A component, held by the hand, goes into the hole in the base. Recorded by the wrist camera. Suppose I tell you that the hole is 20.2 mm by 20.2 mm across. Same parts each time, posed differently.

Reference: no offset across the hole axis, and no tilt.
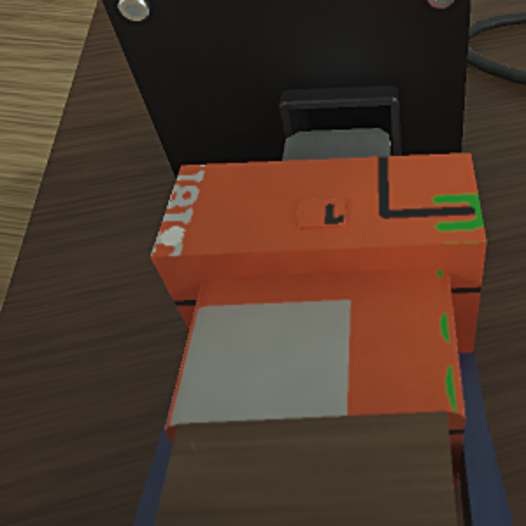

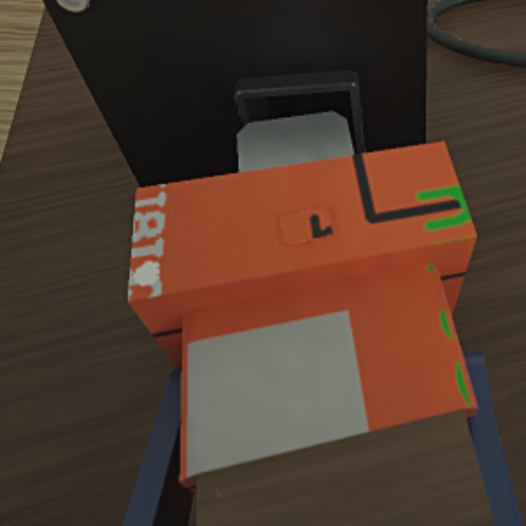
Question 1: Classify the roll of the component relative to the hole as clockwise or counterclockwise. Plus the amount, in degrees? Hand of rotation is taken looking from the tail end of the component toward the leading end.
clockwise, 3.5 degrees

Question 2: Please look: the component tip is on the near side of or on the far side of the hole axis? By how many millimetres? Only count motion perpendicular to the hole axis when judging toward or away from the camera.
near side, 2 mm

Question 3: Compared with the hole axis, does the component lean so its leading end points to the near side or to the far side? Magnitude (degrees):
near side, 4.8 degrees

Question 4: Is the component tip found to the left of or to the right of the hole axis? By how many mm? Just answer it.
left, 2 mm

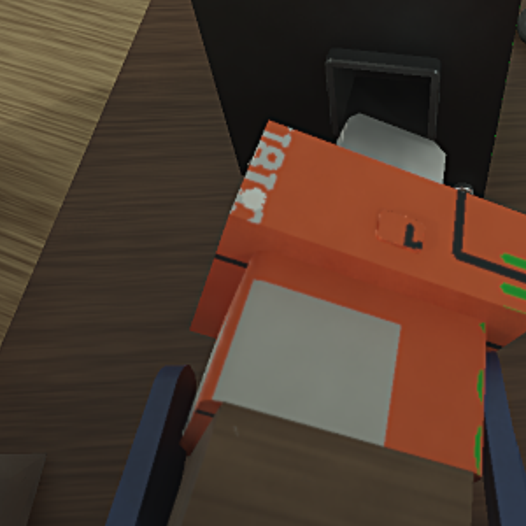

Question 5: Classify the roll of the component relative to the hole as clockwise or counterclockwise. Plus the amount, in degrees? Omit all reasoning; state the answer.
clockwise, 21.3 degrees

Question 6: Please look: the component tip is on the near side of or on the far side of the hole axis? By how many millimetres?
0 mm

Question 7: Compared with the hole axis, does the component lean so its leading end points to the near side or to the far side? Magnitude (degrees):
far side, 0.1 degrees

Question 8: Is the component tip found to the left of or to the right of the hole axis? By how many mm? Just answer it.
right, 2 mm

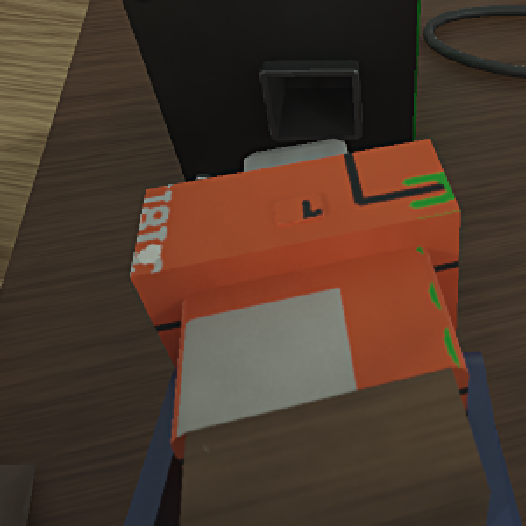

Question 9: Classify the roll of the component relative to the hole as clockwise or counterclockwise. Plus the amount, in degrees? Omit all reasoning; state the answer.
counterclockwise, 2.2 degrees

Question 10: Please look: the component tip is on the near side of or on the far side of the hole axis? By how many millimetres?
near side, 6 mm

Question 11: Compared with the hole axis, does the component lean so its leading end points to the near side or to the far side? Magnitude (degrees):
far side, 7.7 degrees

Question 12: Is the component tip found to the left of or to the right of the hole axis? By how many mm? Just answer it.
left, 1 mm
